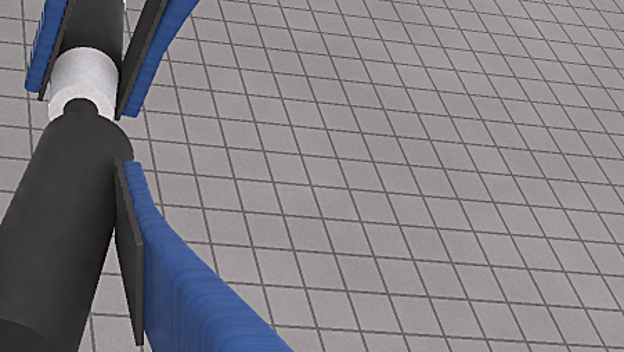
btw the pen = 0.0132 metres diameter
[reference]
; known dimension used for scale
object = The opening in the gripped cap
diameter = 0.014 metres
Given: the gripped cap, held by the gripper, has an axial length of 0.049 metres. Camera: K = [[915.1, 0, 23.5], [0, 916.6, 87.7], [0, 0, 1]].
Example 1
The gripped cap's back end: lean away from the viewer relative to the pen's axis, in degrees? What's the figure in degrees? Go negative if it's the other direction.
1
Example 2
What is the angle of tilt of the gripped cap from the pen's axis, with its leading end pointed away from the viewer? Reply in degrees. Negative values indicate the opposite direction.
-1
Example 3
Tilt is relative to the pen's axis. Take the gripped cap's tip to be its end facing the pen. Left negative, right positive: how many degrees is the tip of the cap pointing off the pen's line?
9°
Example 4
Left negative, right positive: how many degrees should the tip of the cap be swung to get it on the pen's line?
-9°
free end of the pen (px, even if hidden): [77, 139]
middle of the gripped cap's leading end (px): [86, 151]
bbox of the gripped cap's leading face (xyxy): [40, 110, 134, 190]
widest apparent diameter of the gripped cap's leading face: 96 px
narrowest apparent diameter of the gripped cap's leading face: 77 px
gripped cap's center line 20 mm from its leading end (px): [59, 224]
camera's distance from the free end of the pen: 16.1 cm
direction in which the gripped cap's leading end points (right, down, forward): [0.27, -0.50, 0.82]
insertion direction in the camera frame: [0.11, -0.51, 0.85]
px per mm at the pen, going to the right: 5.7
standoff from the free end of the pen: 3.9 mm
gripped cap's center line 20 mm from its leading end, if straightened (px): [79, 225]
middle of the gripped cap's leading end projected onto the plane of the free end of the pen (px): [87, 138]
